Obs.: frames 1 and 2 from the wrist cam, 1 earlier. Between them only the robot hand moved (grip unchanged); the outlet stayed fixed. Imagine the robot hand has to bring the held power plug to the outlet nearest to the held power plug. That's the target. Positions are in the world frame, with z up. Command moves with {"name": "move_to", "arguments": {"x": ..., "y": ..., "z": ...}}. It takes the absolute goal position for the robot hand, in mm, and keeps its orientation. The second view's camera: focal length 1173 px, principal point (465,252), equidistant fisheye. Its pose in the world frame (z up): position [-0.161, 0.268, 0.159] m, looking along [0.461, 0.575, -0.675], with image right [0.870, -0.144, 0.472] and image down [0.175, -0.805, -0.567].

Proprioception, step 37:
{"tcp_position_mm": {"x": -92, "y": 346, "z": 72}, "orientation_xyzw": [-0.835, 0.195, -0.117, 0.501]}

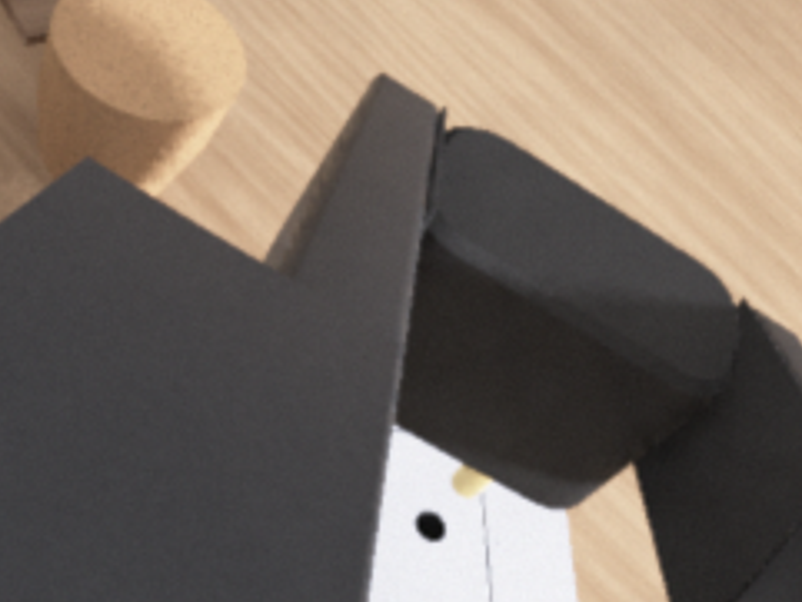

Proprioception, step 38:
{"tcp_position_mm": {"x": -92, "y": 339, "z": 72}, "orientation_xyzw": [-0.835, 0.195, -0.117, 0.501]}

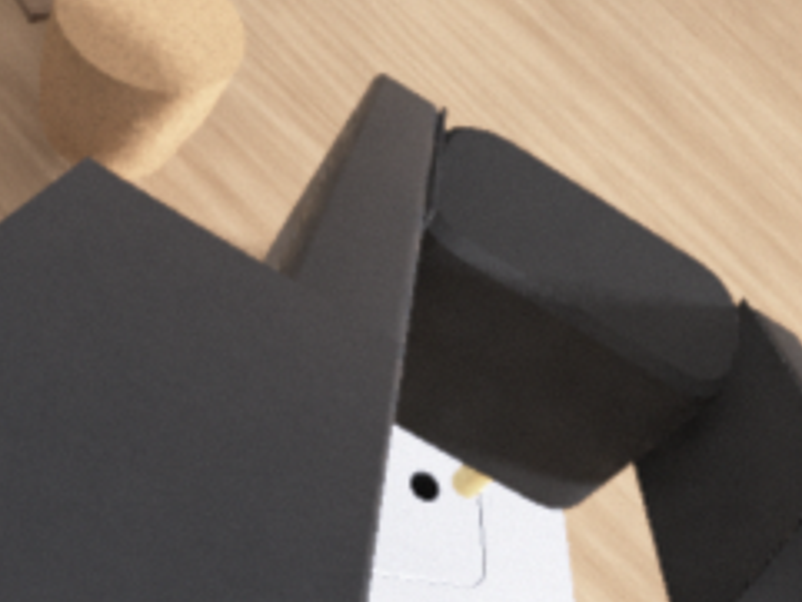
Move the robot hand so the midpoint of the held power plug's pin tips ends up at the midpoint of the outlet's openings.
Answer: {"name": "move_to", "arguments": {"x": -92, "y": 341, "z": 59}}

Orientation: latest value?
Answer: [-0.835, 0.195, -0.117, 0.501]

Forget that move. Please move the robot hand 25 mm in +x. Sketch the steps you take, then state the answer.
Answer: Now at {"x": -92, "y": 339, "z": 72}
Move by {"x": 25, "y": 0, "z": 0}
x: -92 + 25 = -67
y: 339 + 0 = 339
z: 72 + 0 = 72
=> {"name": "move_to", "arguments": {"x": -67, "y": 339, "z": 72}}
